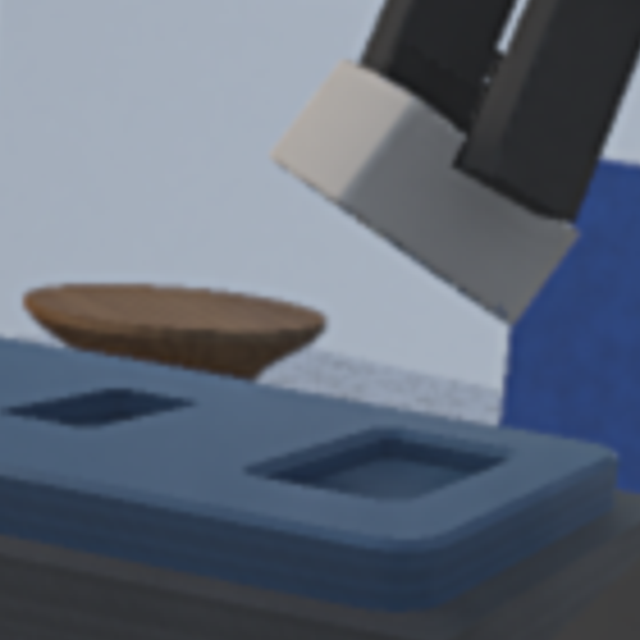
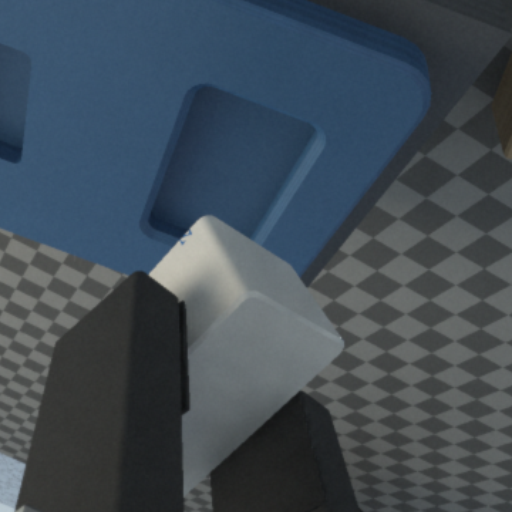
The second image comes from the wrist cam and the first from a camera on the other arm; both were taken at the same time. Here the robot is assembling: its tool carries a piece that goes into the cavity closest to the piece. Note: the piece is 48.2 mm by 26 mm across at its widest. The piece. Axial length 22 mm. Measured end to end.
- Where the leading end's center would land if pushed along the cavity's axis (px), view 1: (373, 460)
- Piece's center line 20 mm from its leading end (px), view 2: (201, 405)
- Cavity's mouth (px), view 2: (221, 188)
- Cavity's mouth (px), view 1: (392, 460)
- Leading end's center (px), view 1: (394, 245)
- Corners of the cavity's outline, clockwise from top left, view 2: (197, 86), (322, 133), (239, 266), (143, 231)
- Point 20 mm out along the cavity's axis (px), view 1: (402, 355)
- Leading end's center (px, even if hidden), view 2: (171, 325)
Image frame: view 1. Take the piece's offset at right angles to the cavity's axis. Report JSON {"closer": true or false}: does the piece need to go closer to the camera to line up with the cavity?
{"closer": false}
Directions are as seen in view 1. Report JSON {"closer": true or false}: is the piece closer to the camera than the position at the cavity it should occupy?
{"closer": true}
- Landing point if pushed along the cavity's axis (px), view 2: (208, 191)
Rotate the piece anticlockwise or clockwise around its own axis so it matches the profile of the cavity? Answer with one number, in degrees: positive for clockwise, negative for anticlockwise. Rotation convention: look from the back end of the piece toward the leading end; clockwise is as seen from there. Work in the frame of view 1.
-26
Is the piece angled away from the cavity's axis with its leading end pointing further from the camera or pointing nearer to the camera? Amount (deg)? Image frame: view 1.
Nearer, 7 deg
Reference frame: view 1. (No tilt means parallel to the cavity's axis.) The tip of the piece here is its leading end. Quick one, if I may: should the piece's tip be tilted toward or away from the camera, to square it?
Away
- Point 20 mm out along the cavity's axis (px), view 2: (206, 249)
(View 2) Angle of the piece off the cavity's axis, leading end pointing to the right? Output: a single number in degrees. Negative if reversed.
-26
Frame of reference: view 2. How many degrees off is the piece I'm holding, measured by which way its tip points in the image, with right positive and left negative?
-26°
